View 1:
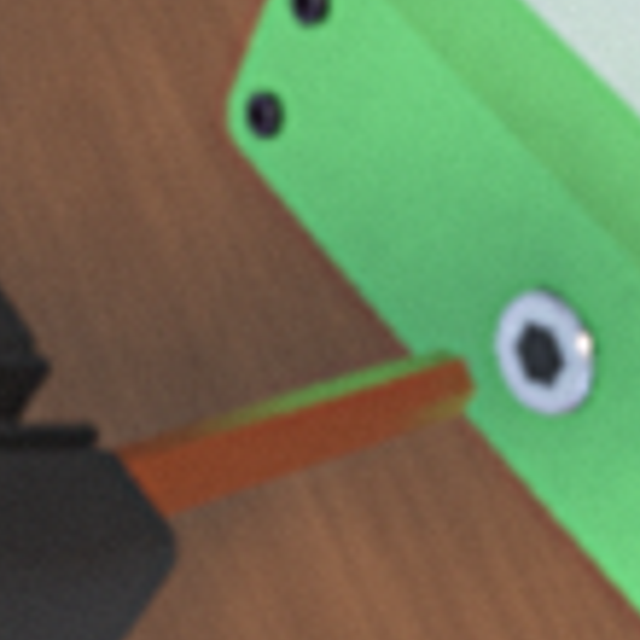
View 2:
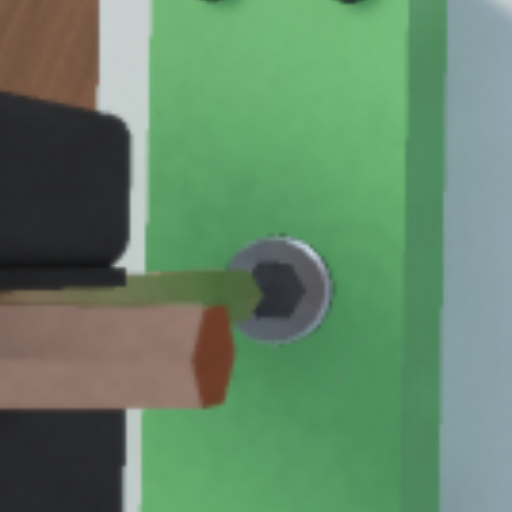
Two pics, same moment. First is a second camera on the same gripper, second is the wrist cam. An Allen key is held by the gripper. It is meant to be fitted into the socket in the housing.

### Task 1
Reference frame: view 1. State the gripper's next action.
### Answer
It's lined up and straight, so slide it straight in.
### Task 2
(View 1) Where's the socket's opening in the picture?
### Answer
x=539, y=355
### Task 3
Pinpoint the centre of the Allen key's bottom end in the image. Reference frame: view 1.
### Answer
x=455, y=380
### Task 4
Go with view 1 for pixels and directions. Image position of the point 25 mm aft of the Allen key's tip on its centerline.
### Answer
x=191, y=465
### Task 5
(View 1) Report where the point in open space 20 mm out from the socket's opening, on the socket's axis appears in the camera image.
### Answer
x=350, y=415
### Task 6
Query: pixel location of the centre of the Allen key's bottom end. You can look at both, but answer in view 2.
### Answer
x=233, y=294
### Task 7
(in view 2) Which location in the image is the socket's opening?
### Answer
x=273, y=290
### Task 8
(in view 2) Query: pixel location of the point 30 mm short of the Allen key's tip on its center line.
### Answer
x=70, y=311
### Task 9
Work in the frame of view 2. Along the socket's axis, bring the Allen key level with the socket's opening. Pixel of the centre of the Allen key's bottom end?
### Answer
x=271, y=290
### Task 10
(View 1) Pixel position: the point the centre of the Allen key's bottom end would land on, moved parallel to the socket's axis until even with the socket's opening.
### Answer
x=540, y=353
